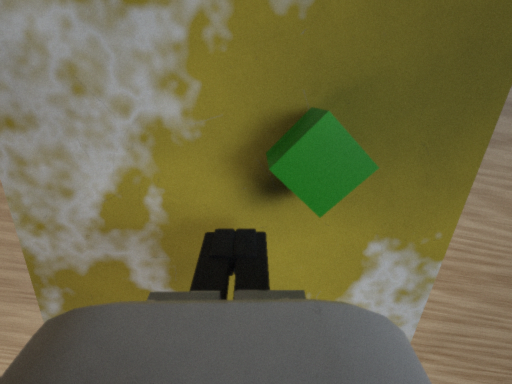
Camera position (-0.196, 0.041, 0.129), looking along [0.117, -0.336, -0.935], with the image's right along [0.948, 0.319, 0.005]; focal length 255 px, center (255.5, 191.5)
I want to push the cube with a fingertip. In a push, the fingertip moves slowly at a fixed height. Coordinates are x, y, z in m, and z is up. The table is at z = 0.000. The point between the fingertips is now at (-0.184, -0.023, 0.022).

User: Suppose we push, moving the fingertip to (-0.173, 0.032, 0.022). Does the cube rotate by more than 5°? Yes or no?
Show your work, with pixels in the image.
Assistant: The push goes from (236, 238) to (301, 135).
In the image, it goes mostly up.
The center of mass is at (315, 159). Projected to the push's height, it's at (318, 162).
The push's line passes left of the center of mass.
Pushing up, left of the center of mass, turns it clockwise.
Answer: Yes

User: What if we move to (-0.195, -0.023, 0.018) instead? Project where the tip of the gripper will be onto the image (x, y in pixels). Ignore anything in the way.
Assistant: (216, 228)
